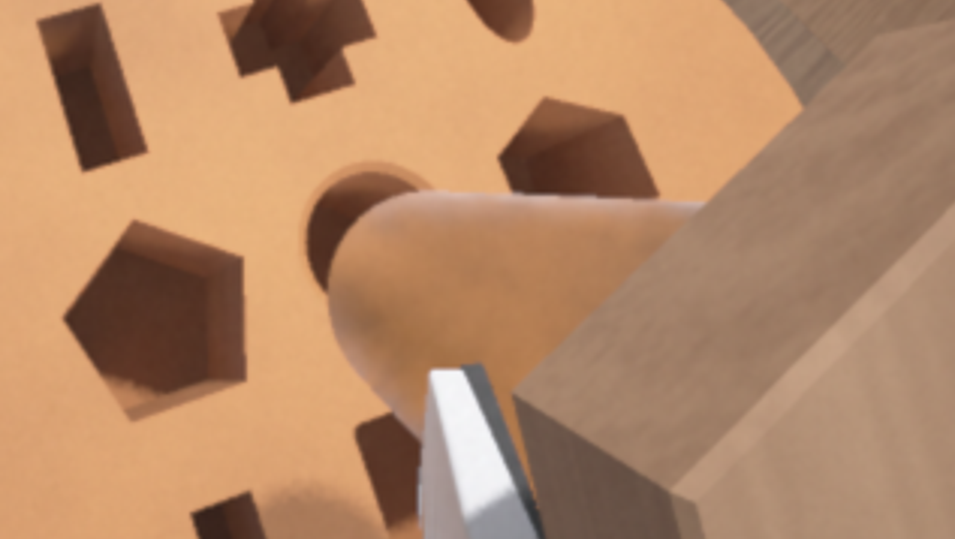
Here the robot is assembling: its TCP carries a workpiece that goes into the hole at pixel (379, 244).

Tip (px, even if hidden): (430, 297)
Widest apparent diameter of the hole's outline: 154 px
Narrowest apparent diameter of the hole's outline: 140 px
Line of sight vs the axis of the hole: 17°
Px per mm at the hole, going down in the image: 5.0
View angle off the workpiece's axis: 13°
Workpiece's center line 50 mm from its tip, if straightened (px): (586, 268)
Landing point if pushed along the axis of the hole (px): (317, 319)

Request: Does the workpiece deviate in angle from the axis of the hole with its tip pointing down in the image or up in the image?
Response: Up

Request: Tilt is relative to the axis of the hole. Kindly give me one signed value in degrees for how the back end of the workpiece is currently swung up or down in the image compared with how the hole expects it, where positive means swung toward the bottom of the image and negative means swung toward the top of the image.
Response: +7°

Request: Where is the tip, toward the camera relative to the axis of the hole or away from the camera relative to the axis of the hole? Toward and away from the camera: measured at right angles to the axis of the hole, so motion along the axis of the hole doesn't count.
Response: Toward

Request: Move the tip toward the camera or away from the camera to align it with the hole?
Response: Away

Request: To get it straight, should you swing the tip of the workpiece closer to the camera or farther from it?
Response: closer

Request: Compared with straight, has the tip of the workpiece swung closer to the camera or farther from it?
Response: farther
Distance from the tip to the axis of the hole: 21 mm
